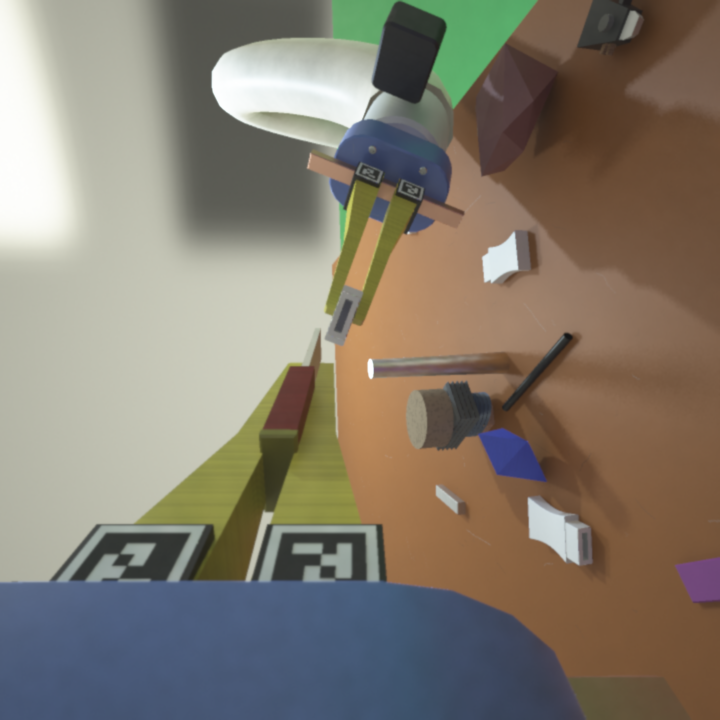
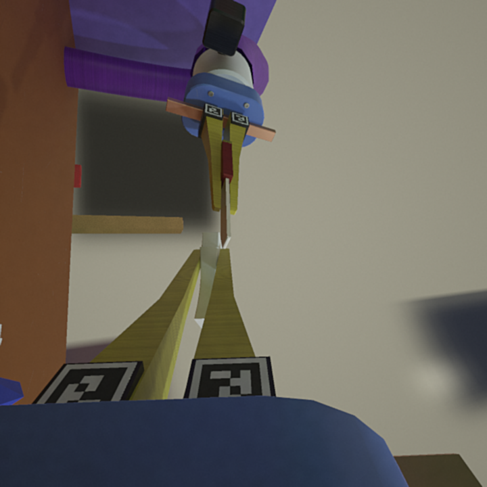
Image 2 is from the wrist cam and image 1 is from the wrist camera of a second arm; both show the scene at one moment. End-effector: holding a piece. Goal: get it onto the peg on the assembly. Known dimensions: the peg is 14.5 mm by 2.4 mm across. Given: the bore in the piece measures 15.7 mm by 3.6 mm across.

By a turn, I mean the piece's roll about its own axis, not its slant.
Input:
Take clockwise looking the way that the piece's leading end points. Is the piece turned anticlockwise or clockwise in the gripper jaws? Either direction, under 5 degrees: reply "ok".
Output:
ok
